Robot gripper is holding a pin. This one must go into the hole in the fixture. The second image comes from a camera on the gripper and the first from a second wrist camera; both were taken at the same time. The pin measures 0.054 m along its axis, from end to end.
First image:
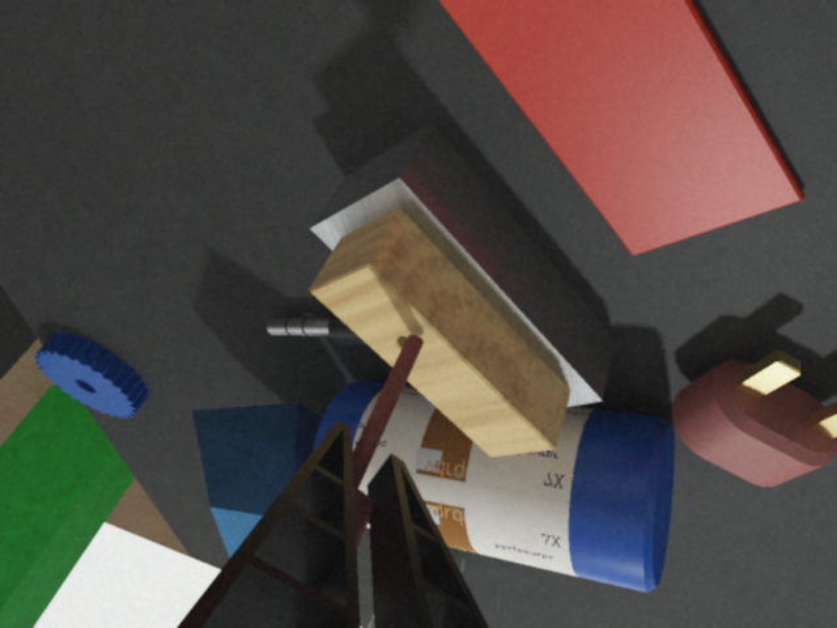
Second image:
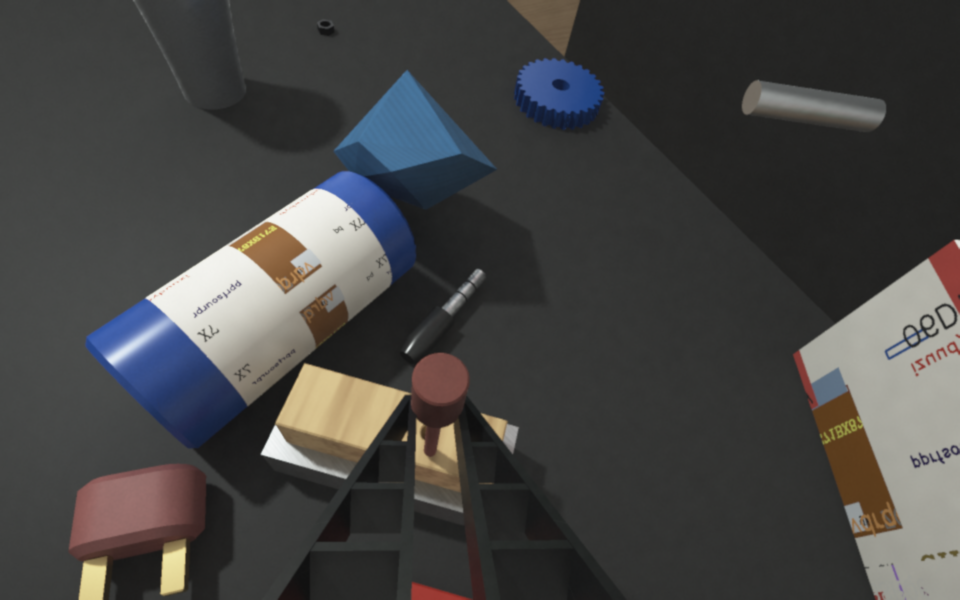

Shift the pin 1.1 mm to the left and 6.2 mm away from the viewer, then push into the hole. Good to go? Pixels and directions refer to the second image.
Yes. It's already straight, so go ahead.
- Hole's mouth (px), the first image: [406, 344]
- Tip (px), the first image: [415, 340]
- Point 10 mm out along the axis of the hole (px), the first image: [391, 378]
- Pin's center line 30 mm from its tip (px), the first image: [362, 454]
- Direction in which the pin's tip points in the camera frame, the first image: [0.35, -0.73, 0.59]
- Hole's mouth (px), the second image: [429, 432]
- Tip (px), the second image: [430, 450]
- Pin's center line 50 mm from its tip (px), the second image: [440, 385]
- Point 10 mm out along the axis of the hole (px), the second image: [430, 421]
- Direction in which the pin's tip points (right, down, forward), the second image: [-0.13, 0.54, 0.83]
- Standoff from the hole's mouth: 1.9 mm
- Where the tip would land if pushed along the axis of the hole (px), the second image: [429, 452]
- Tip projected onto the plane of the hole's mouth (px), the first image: [418, 334]
